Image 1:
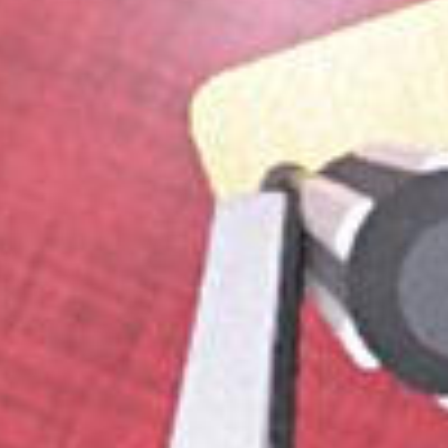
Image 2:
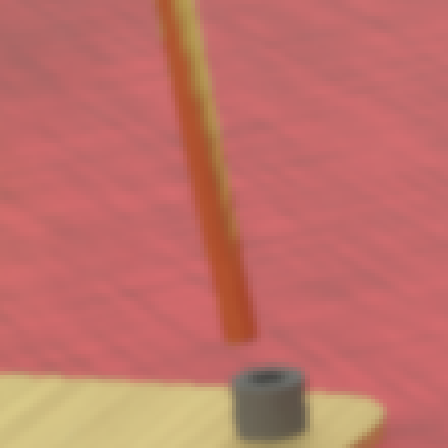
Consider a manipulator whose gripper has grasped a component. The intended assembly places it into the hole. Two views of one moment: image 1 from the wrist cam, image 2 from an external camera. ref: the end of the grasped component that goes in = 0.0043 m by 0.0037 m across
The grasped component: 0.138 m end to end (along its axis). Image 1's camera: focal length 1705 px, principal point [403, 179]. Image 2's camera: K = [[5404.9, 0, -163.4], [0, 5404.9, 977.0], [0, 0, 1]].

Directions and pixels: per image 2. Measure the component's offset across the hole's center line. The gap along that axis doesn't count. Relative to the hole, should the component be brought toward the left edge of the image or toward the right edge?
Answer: It should be brought toward the right edge.

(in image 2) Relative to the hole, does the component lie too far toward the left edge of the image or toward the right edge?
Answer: It lies too far toward the left edge.

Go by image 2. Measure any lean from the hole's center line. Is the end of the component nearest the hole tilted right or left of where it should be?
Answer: right
